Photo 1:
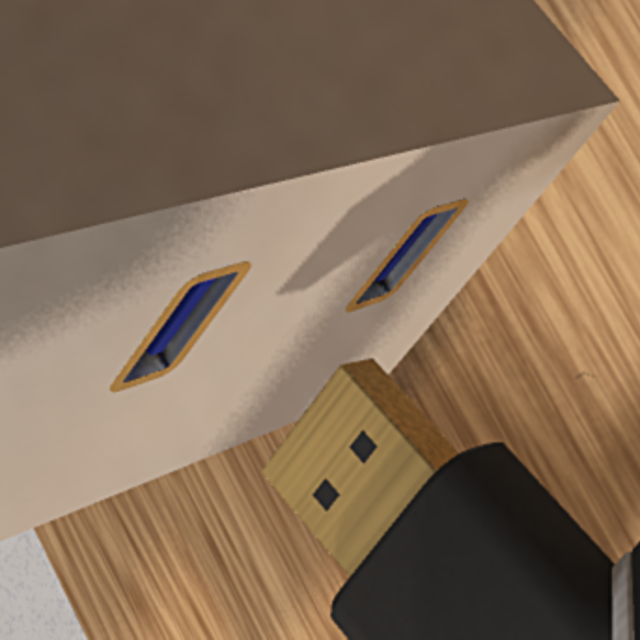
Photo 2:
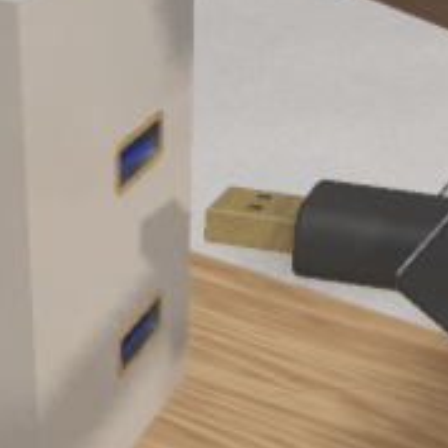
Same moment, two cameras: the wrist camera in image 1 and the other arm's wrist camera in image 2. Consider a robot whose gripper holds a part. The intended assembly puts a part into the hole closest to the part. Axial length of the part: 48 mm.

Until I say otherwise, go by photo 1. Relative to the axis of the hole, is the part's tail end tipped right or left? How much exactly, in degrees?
right, 5 deg

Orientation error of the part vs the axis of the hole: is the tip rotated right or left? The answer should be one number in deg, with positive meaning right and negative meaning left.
-5

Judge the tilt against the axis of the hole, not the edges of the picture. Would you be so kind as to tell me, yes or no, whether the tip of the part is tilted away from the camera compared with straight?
Yes

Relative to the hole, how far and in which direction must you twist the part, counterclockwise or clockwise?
Twist it 11° counterclockwise.

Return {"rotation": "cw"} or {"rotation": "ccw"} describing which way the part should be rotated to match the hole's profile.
{"rotation": "ccw"}

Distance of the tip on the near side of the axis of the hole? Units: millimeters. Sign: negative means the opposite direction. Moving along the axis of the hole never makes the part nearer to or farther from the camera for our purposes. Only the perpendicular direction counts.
-4.7

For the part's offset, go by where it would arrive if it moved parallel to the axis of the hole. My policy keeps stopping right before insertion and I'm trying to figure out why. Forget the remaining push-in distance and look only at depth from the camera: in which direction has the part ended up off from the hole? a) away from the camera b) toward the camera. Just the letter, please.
a
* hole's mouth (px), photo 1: (179,327)
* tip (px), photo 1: (315,413)
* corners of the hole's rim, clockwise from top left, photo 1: (191,284), (240,269), (168,367), (120,384)
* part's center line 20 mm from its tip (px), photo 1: (481,604)
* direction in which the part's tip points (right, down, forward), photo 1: [-0.67, -0.65, 0.36]
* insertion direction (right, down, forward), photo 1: [-0.61, -0.73, 0.30]
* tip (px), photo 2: (216,212)
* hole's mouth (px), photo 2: (140,151)
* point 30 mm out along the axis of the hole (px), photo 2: (361,194)
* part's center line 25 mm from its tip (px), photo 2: (404,239)
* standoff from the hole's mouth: 10.8 mm
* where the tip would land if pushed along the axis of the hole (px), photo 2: (140,197)
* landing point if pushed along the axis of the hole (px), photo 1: (239,309)

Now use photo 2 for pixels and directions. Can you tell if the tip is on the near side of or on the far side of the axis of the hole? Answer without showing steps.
far side
